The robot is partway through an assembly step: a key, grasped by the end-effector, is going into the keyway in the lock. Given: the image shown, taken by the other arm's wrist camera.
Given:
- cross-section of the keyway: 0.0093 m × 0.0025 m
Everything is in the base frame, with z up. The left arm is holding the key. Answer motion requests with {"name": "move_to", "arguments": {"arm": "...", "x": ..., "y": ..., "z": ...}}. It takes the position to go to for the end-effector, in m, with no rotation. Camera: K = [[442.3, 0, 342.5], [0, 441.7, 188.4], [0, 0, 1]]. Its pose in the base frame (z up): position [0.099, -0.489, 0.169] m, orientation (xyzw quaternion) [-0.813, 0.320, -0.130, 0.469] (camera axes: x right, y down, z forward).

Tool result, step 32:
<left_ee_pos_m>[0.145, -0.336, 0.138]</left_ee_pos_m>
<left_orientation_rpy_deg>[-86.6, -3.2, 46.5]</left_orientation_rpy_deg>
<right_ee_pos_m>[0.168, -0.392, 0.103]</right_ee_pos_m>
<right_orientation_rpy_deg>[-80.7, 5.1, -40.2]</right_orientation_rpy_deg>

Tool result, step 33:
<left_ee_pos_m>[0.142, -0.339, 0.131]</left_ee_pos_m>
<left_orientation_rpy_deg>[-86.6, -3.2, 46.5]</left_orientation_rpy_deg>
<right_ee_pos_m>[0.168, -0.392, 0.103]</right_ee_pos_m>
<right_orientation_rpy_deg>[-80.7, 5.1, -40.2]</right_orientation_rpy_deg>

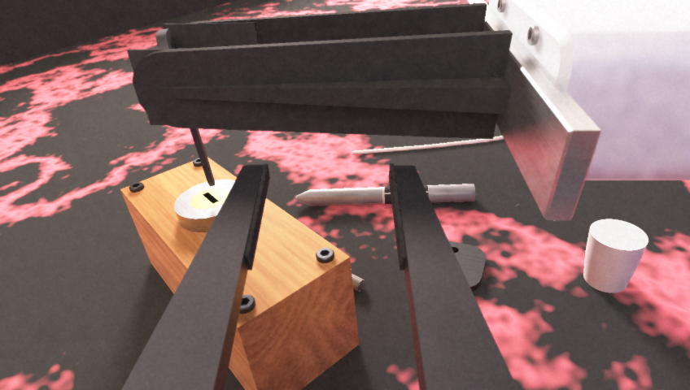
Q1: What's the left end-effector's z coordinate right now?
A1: 0.131
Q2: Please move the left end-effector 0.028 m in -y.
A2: {"name": "move_to", "arguments": {"arm": "left", "x": 0.142, "y": -0.367, "z": 0.131}}
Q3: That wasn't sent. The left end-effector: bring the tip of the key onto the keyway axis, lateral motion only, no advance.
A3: {"name": "move_to", "arguments": {"arm": "left", "x": 0.140, "y": -0.339, "z": 0.131}}
